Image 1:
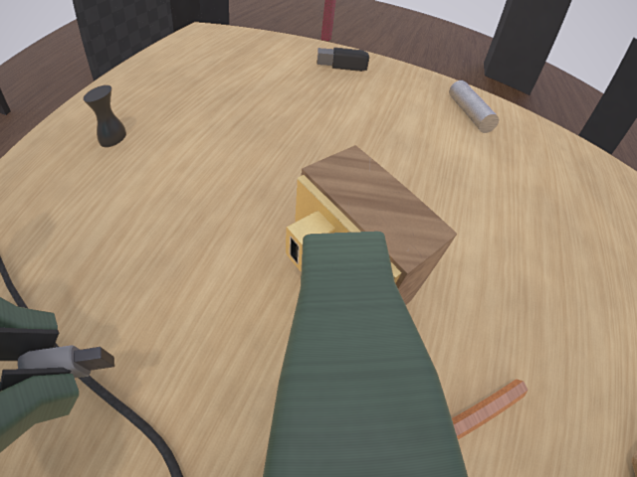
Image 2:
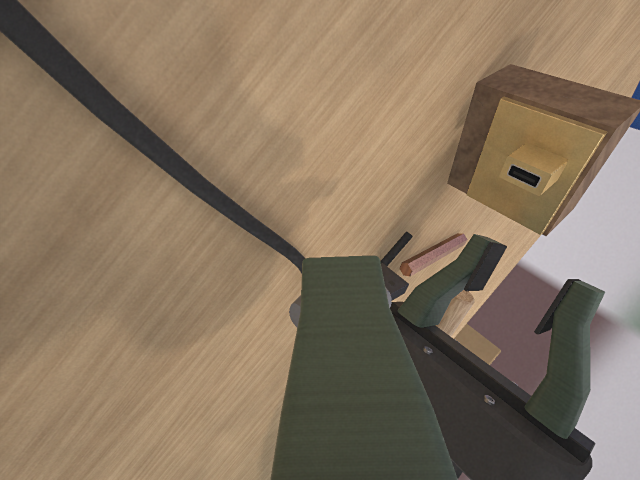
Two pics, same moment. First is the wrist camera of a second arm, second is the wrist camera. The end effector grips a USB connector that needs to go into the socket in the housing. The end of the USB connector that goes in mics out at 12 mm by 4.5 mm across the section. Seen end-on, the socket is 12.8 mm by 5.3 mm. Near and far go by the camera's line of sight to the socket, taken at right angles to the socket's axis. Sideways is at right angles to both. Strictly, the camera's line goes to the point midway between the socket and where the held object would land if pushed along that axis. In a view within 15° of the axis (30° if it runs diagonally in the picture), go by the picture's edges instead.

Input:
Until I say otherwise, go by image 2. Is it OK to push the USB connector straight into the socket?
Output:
Not yet. Tilt the USB connector's back end 7° toward the bottom of the picture and 19° away from the viewer, pivoting on its tip. Move the USB connector 0.1 cm toward the bottom of the picture. Then guide it straight in.
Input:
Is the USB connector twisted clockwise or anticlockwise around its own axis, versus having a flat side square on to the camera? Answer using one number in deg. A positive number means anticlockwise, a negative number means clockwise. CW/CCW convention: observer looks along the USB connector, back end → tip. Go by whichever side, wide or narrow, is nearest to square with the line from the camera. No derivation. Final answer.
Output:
29
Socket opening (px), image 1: [294, 250]
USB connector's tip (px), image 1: [107, 356]
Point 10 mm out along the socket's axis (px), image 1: [273, 262]
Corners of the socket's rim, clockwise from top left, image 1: [290, 236], [298, 246], [297, 263], [290, 254]
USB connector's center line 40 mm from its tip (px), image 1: [27, 367]
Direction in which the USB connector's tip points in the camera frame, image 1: [0.95, -0.20, 0.25]
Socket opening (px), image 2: [523, 175]
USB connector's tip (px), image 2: [393, 277]
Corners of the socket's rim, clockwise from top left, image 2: [512, 164], [540, 177], [535, 187], [507, 174]
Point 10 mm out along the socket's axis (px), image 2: [511, 185]
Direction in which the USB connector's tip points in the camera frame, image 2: [0.74, -0.24, 0.63]
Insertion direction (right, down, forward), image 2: [0.77, -0.50, 0.40]
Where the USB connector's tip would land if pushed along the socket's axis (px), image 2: [522, 173]
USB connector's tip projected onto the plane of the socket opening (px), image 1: [293, 250]
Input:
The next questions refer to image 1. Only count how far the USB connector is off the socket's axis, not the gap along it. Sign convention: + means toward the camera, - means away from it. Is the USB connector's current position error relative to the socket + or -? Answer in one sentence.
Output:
The error is -.
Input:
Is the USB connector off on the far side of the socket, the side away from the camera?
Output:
Yes
